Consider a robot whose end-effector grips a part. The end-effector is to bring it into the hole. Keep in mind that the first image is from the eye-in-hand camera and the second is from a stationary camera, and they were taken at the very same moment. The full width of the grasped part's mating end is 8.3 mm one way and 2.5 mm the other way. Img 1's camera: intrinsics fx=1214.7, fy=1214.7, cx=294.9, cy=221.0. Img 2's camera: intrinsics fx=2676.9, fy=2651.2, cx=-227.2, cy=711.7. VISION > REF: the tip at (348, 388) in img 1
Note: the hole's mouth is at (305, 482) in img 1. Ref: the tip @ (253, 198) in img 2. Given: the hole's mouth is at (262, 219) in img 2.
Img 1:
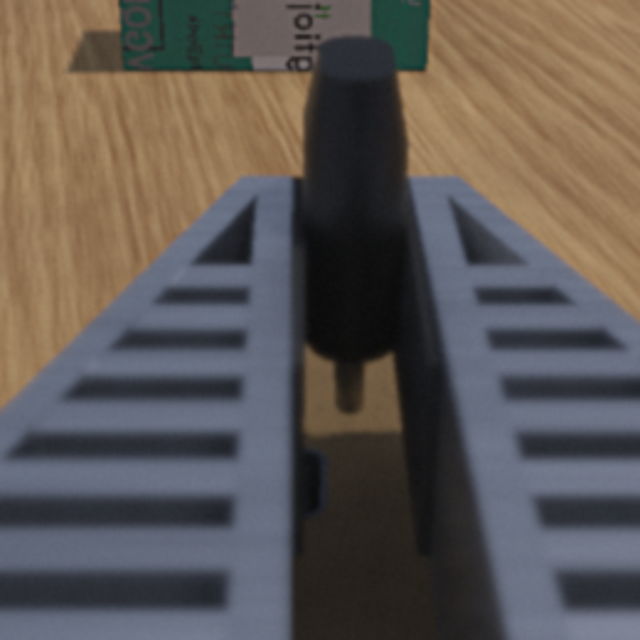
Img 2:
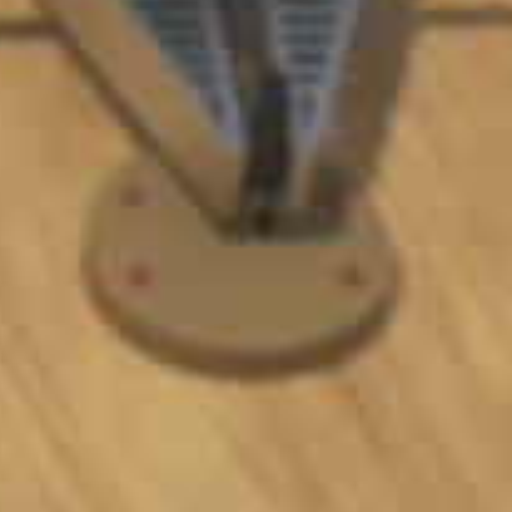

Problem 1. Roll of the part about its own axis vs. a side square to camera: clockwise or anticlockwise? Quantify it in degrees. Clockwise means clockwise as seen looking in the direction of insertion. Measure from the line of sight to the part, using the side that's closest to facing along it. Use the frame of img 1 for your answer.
anticlockwise, 3°
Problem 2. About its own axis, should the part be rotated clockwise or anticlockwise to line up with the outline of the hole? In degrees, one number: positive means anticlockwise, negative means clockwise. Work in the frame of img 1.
-3
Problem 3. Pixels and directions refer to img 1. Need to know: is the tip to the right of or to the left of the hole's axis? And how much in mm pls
right, 3.7 mm
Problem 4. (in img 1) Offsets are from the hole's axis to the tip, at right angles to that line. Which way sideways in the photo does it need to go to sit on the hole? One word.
left
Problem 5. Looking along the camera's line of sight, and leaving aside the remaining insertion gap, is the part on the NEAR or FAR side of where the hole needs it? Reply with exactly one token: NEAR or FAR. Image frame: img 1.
FAR
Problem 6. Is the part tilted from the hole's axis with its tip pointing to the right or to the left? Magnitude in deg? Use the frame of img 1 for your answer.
0°
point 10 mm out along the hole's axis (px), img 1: (306, 392)
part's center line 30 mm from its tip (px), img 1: (356, 73)
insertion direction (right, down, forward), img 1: [0.00, 0.88, 0.47]
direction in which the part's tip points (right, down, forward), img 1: [0.00, 0.88, 0.47]
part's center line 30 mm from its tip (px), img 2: (274, 90)
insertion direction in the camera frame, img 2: [0.00, 0.59, 0.81]
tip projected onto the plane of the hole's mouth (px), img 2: (247, 228)
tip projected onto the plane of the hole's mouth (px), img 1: (346, 464)
